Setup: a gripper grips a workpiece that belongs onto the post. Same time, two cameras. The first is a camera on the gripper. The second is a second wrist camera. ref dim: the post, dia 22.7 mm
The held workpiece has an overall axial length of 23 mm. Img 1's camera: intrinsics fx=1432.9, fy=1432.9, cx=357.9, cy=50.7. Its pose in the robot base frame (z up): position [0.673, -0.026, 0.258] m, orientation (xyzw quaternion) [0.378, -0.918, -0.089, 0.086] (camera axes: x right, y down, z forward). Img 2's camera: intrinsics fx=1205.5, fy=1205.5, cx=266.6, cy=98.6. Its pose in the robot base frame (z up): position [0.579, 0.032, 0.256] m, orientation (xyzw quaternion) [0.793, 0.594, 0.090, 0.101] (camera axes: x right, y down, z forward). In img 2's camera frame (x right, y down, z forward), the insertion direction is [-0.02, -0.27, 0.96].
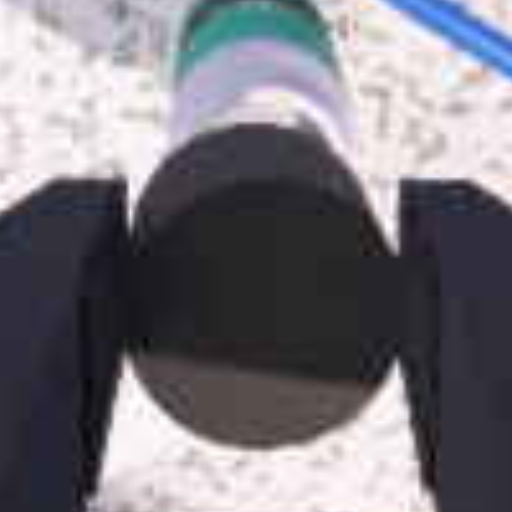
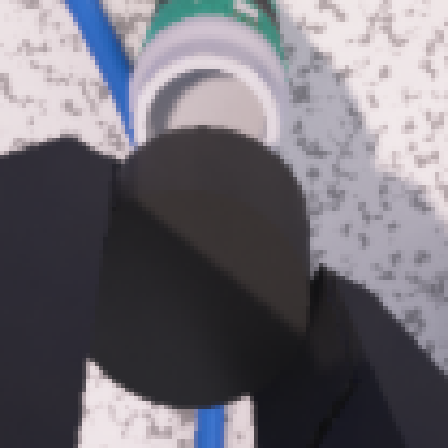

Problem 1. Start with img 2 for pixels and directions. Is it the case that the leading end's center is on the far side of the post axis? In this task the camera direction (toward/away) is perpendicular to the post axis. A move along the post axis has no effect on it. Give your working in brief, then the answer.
Img 2: leading end at (205, 224), post at (206, 127)
Img 1: leading end at (252, 241), post at (265, 171)
Let g be the gap along the axis, d the offset away from img 2's camera, and s the offset to the right in img 2
s ≈ 1.0 mm
In img 2 it looks 12.3 mm out along the axis: 0.29 g + 0.96 d - 0.01 s = 12.3
In img 1 it looks 7.4 mm out along the axis: 0.31 g - 0.9 d + 0.32 s = 7.4
Solving: g = 32.0 mm, d = 3.2 mm
Answer: yes

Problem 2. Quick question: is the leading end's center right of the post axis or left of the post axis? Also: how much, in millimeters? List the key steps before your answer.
Leading end at (205, 224), post at (206, 127)
Gap along the axis ≈ 32.0 mm
Pushed straight on, it lands at (211, 147)
Its miss has a component of 6.5 px right
Scale that way ≈ 6.53 px/mm
Offset = 6.5 / 6.53 = 1.0 mm
Answer: right, 1.0 mm
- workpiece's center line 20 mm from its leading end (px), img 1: (265, 307)
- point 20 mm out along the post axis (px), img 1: (269, 224)
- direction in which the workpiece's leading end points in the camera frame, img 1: [-0.13, -0.19, 0.97]
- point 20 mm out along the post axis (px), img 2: (202, 169)
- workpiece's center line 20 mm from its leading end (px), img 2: (190, 292)
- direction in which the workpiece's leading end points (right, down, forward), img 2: [0.04, -0.28, 0.96]
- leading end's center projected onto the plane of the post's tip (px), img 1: (248, 153)

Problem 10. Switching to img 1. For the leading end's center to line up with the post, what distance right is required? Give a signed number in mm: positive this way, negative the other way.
+2.0

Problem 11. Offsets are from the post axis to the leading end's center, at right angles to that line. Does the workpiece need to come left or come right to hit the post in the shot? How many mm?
Right, 2.0 mm
